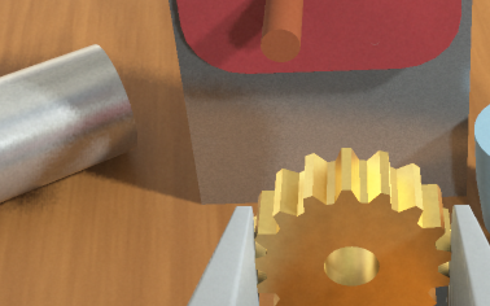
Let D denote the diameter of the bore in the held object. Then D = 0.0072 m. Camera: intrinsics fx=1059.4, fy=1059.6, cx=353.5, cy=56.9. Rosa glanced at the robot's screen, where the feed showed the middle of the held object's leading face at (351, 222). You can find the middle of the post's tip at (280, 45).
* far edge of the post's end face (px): (280, 62)
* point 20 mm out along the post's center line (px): (273, 118)
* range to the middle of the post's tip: 18.2 cm
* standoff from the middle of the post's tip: 44.3 mm
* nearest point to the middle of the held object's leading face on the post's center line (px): (263, 228)
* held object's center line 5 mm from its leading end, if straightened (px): (351, 249)
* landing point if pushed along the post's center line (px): (350, 41)

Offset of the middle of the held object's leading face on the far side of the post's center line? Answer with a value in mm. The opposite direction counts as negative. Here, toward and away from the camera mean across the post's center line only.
-1.6

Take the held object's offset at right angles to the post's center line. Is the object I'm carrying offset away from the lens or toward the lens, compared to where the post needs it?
It's offset toward the lens.

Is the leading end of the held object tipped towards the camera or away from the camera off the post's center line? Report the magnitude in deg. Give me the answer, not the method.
0°
